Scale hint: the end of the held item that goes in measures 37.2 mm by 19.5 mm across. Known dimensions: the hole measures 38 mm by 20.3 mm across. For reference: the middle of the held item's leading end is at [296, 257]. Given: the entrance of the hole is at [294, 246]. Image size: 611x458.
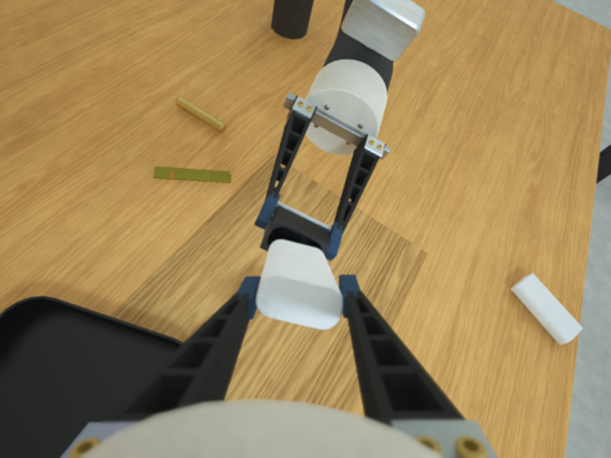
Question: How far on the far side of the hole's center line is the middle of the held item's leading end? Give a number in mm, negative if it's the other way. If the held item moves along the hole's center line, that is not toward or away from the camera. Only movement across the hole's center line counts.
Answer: +1.7
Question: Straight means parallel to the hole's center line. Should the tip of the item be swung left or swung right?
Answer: It should be swung right.
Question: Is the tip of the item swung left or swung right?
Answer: It's swung left.
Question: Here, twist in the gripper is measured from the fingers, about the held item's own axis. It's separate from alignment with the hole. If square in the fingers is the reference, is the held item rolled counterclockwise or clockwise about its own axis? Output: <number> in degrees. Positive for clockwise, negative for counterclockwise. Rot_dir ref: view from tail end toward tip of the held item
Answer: +16
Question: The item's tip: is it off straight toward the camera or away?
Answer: Away, by 15°.
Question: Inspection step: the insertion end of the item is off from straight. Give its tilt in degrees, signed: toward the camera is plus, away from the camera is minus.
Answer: -15°
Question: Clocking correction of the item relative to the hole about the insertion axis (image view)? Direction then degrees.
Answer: CW 12 deg
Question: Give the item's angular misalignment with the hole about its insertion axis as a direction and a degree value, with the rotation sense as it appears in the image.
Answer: anticlockwise 12 deg
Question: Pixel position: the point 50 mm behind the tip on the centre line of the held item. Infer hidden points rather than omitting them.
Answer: [298, 280]
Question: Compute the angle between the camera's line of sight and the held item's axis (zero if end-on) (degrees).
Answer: 13°
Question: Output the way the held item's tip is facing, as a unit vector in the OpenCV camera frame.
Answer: [-0.05, -0.15, 0.99]
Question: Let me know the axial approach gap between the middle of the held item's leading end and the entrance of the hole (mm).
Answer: 12.6 mm
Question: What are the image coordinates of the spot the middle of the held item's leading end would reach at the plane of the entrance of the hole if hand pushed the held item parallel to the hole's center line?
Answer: [297, 249]
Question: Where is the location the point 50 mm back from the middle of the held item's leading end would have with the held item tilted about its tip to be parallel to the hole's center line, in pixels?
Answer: [291, 302]
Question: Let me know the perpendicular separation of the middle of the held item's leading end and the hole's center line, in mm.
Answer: 2.5 mm
